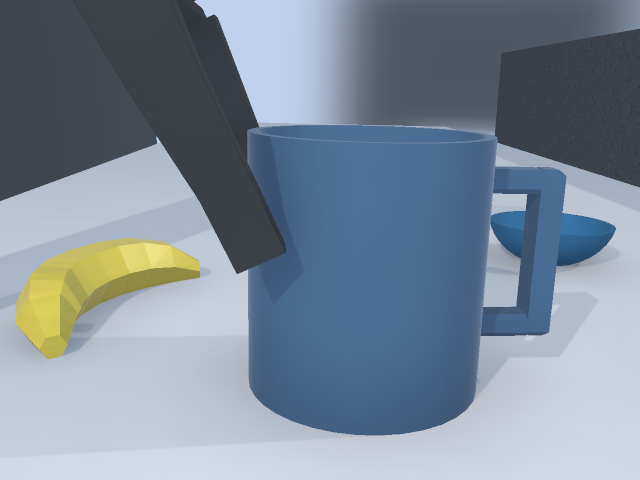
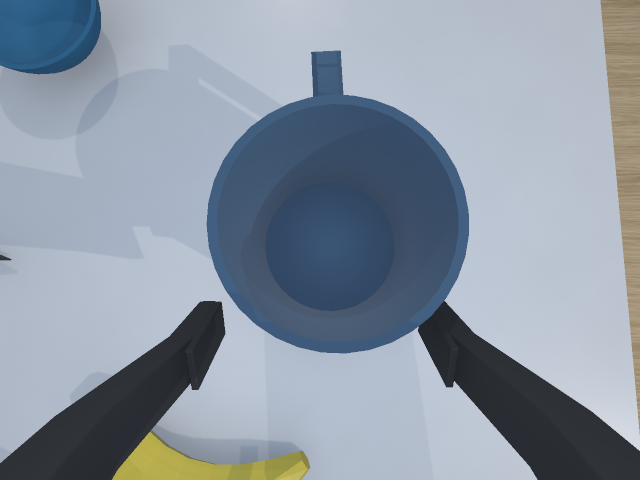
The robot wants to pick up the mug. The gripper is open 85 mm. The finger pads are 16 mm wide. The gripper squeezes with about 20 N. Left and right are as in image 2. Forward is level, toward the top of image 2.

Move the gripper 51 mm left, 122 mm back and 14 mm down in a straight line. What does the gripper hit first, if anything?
Nothing
